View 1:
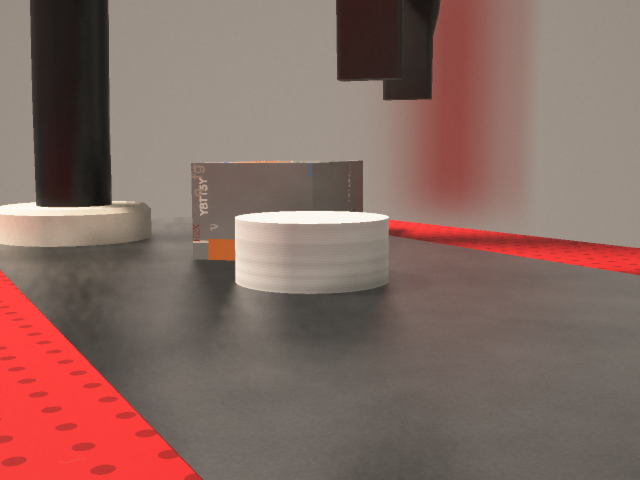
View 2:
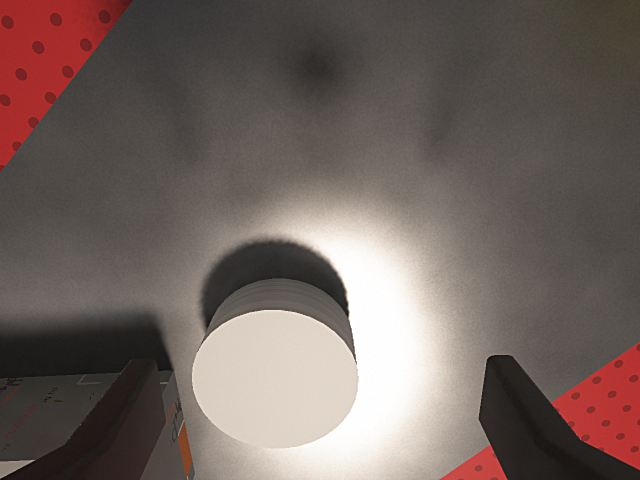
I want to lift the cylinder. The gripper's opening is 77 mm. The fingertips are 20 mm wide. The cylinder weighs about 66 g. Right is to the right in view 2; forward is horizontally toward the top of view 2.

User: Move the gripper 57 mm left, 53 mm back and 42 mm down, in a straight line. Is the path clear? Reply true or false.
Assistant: false
